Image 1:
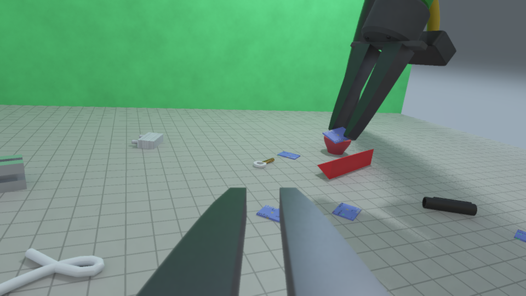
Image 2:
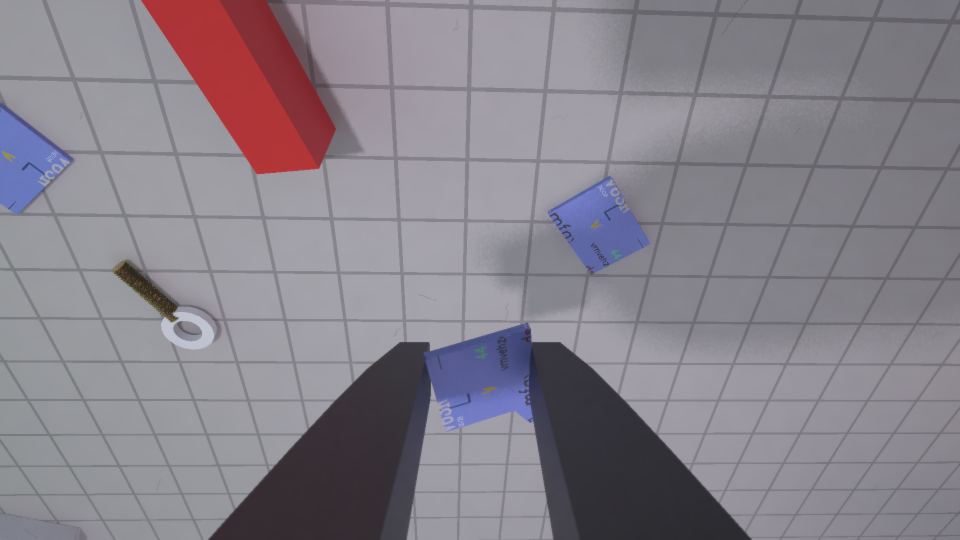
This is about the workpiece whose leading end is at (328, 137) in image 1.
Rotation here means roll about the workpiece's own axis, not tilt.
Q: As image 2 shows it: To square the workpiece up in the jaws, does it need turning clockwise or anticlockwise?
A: Clockwise
